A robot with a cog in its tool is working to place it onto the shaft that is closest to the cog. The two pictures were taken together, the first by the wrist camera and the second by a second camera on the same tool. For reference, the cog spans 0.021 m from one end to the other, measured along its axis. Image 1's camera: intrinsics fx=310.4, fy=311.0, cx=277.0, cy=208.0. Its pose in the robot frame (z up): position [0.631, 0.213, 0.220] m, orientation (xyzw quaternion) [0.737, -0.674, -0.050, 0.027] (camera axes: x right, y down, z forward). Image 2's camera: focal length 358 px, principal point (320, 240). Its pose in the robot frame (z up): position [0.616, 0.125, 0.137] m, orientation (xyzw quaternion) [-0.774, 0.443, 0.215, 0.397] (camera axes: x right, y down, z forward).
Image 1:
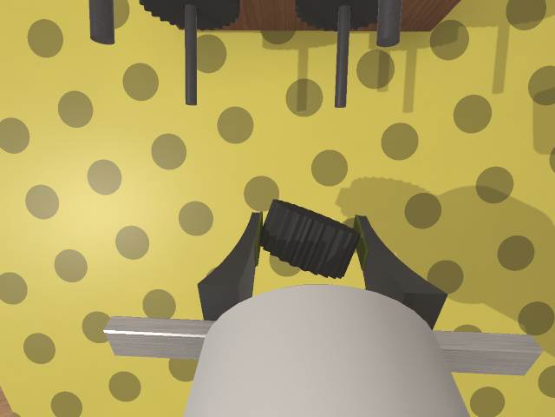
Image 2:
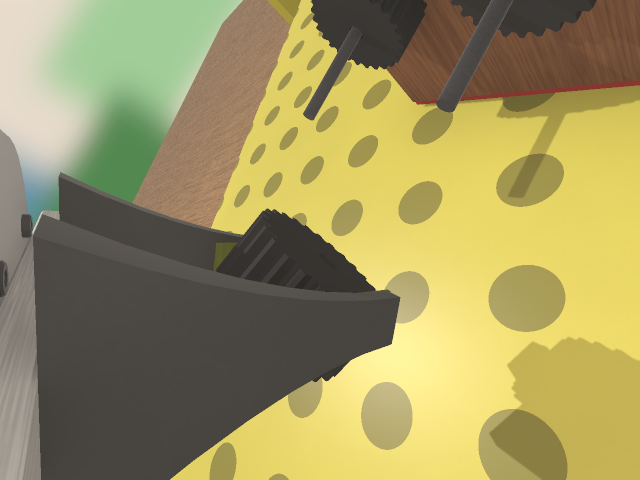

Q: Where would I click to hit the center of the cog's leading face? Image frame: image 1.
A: (316, 216)
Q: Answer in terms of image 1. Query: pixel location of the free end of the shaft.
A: (340, 106)
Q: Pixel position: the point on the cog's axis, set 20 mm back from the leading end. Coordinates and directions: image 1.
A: (300, 255)
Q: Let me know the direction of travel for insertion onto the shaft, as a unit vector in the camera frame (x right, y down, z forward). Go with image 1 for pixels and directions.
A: [0.02, -0.99, -0.11]
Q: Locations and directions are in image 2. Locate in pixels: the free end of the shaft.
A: (445, 106)
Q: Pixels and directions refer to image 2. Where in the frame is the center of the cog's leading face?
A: (327, 261)
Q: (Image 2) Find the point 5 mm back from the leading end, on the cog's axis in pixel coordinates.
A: (316, 275)
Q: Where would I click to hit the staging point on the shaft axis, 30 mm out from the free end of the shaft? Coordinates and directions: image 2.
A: (391, 206)
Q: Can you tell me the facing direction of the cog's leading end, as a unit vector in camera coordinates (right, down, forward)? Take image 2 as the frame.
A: [0.64, -0.74, -0.20]
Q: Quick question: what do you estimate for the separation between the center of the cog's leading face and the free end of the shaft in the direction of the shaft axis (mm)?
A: 49.8 mm
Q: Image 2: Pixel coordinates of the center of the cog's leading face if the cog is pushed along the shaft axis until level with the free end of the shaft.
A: (414, 102)
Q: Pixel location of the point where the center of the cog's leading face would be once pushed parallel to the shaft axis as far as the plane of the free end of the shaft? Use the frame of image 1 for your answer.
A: (320, 105)
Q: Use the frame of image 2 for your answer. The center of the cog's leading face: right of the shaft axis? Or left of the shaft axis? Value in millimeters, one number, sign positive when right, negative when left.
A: -7.7
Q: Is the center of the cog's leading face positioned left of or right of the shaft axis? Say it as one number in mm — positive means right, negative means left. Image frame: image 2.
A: -7.7
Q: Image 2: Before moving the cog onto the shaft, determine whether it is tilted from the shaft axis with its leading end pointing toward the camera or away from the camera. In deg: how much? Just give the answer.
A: toward, 15 degrees
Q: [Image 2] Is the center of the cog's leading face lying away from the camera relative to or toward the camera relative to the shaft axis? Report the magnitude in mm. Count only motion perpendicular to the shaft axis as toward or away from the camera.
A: away, 5.3 mm
